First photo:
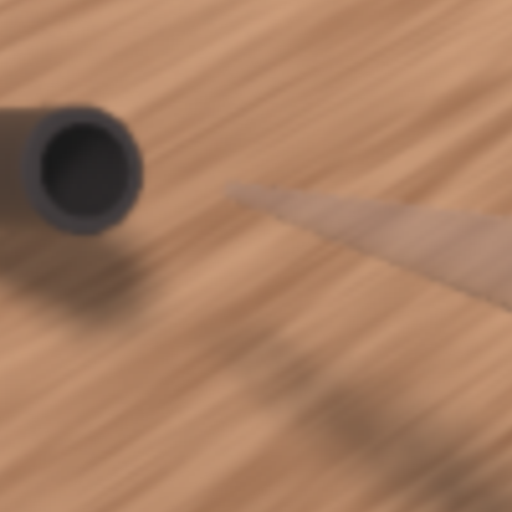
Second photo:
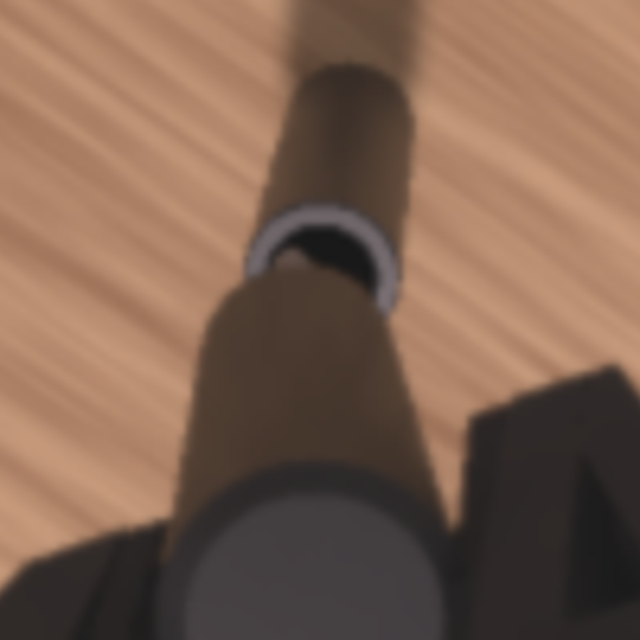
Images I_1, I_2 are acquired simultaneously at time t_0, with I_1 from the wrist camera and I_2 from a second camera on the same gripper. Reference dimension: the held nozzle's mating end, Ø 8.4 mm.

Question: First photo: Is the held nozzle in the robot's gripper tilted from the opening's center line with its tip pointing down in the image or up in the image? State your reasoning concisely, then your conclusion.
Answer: Tip at (231, 191)
30 mm back along its center line: (452, 248)
If it were straight, that would be at (416, 195)
The difference has a component of 53.4 px down in the image
At about 12.66 px/mm, that's 53.4 / 12.66 = 4.2 mm
Its rear end leans asin(4.2 / 30) = 8° that way, so its tip points up in the image
So: Up

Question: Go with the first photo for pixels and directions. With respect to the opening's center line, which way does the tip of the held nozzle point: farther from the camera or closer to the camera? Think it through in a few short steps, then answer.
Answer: Tip at (231, 191)
30 mm back along its center line: (452, 248)
If it were straight, that would be at (416, 195)
The difference has a component of 40.0 px farther from the camera
At about 10.62 px/mm, that's 40.0 / 10.62 = 3.8 mm
Its rear end leans asin(3.8 / 30) = 7° that way, so its tip points closer to the camera
So: Closer

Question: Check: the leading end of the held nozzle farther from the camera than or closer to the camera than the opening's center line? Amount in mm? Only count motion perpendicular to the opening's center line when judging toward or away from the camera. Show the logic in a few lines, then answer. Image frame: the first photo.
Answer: The first photo: tip at (231, 191), opening at (85, 170)
The second photo: tip at (291, 261), opening at (321, 278)
Let g be the gap along the axis, d the offset away from the first photo's camera, and s the offset downward in the first photo
s ≈ 1.7 mm
In the first photo it looks 12.5 mm out along the axis: 0.42 g + 0.91 d - 0.01 s = 12.5
In the second photo it looks -0.8 mm out along the axis: 0.3 g - 0.77 d - 0.56 s = -0.8
Solving: g = 16.4 mm, d = 6.2 mm
So: Farther, 6.2 mm

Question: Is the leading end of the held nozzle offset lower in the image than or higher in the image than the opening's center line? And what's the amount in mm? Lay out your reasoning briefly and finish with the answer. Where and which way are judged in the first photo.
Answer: Tip at (231, 191), opening at (85, 170)
Gap along the axis ≈ 16.5 mm
Pushed straight in, it lands at (147, 189)
Its miss has a component of 18.4 px down in the image
Scale that way ≈ 10.76 px/mm
Offset = 18.4 / 10.76 = 1.7 mm
So: Lower, 1.7 mm
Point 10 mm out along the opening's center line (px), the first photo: (133, 170)
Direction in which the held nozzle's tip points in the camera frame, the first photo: [-0.73, -0.22, 0.65]
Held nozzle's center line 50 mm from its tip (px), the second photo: (298, 372)
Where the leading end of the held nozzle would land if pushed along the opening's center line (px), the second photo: (305, 198)

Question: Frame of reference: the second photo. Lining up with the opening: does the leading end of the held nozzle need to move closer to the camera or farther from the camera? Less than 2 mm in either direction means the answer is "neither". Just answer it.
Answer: Farther

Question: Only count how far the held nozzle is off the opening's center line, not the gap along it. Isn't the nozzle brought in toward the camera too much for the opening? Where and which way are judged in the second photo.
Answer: Yes
